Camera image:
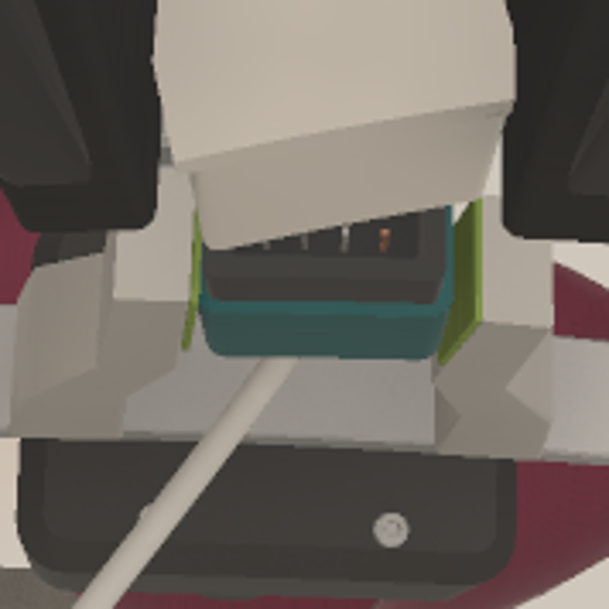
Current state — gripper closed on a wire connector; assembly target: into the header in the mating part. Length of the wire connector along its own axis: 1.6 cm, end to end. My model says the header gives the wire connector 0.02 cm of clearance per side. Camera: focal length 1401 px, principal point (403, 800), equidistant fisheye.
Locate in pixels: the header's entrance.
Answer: (325, 206)

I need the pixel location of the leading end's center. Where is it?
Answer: (331, 157)

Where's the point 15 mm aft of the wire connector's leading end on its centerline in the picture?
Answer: (334, 55)

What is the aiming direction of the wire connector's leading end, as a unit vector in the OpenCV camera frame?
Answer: [-0.06, -0.02, 1.00]

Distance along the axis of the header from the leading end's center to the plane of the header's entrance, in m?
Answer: 0.046 m

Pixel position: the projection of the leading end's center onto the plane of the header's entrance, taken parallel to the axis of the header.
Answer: (325, 348)

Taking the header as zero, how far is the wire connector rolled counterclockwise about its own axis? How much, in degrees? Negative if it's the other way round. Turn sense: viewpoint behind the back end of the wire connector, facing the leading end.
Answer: 14

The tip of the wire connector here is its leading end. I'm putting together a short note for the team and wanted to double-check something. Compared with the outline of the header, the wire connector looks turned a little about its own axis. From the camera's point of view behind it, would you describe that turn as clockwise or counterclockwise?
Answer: Counterclockwise

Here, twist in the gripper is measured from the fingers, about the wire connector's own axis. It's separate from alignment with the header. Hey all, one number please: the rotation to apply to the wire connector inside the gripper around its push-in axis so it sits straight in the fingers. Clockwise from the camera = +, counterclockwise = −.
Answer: 14°

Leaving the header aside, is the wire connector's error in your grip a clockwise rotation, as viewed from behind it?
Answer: No

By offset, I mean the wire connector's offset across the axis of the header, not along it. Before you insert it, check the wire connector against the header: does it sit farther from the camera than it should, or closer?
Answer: Closer

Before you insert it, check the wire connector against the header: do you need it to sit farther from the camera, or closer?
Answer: Farther

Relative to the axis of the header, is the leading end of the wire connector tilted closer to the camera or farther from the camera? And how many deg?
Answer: 0°
